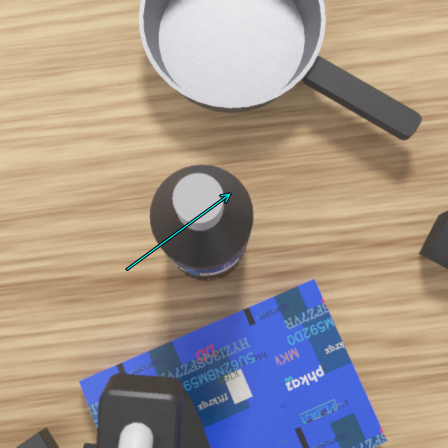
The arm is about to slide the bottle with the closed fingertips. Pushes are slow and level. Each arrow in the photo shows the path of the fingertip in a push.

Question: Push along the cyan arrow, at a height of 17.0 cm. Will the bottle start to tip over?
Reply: Yes
